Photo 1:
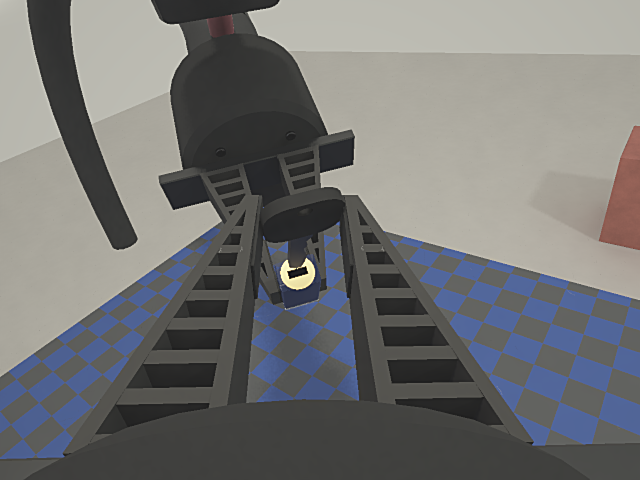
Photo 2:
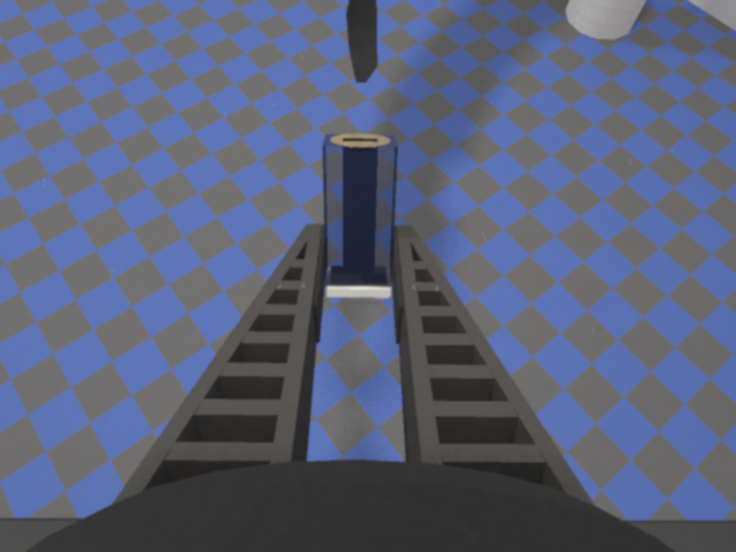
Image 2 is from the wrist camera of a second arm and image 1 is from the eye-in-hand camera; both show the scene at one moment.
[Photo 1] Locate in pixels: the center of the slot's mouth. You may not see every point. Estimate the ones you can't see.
(297,272)

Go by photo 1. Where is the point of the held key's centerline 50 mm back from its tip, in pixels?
(303,201)

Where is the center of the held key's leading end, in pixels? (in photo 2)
(361,82)

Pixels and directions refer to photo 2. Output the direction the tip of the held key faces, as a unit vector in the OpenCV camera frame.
[0.02, 0.89, 0.46]

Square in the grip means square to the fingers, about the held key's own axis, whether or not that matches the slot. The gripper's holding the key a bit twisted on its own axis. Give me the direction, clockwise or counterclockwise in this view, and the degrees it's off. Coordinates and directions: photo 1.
Counterclockwise, 17°

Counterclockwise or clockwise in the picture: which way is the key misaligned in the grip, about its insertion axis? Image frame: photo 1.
counterclockwise

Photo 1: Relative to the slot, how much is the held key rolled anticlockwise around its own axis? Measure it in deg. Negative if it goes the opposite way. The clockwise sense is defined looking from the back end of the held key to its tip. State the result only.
1

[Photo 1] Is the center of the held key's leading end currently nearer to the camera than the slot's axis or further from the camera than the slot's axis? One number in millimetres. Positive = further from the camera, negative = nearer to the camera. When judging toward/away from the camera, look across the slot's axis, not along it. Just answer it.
0

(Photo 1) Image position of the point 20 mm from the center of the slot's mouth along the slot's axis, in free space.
(297,255)

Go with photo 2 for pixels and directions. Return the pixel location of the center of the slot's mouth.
(360,140)

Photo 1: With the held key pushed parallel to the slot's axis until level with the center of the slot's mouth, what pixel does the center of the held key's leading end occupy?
(298,273)

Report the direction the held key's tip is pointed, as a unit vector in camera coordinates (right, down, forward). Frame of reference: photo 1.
[-0.08, 0.35, 0.93]

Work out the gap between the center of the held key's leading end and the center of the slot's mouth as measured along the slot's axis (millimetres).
11 mm

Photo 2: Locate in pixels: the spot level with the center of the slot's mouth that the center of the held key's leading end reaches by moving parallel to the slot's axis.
(360,139)

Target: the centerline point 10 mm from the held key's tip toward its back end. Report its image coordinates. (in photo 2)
(359,26)

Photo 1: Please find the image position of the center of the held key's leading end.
(297,264)

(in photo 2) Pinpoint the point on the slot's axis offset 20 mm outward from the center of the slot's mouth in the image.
(361,34)

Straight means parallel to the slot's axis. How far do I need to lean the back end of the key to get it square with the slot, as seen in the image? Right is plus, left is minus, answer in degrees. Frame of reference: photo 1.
-2°

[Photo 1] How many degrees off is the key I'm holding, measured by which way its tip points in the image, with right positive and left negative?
-2°
